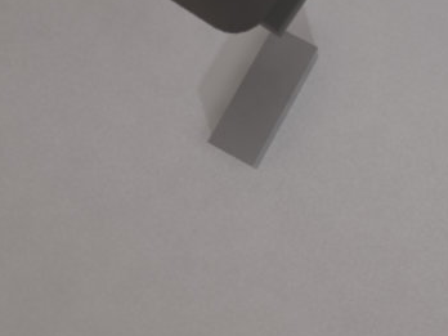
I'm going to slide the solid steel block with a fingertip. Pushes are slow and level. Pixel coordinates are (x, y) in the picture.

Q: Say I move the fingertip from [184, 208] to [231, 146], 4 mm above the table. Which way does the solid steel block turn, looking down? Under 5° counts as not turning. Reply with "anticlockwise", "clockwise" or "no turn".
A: no turn
